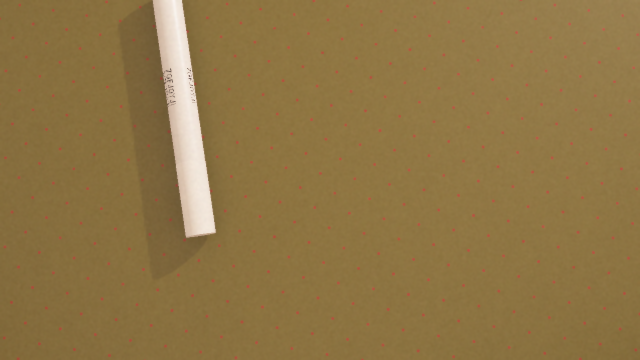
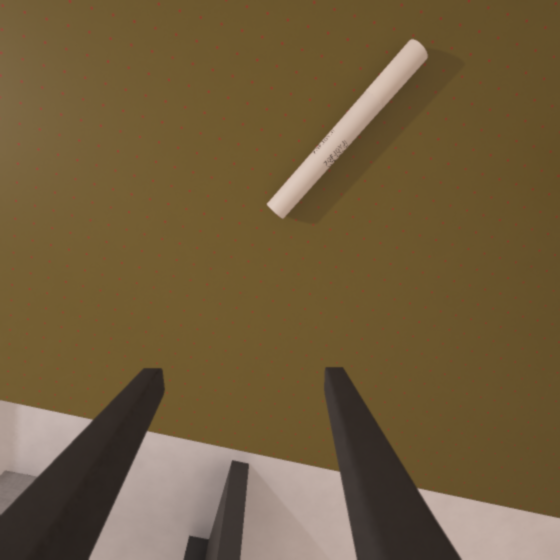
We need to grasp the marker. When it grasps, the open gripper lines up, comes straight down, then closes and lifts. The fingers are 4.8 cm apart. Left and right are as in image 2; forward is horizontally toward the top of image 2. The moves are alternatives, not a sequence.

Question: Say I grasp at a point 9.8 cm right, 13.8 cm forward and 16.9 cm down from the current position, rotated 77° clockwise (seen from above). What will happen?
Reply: It slips out as the fingers close.

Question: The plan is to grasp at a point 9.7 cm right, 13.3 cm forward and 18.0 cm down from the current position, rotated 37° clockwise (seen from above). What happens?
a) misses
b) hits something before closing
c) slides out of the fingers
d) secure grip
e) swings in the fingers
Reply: d

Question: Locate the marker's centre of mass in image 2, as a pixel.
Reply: [342, 135]

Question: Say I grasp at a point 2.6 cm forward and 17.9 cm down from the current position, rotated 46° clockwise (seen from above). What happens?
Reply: The fingers miss it, and close on air.

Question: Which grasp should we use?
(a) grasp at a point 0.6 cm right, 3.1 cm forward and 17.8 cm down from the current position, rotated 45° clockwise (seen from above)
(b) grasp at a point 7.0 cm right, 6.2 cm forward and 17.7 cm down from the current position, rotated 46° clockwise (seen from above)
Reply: (a)
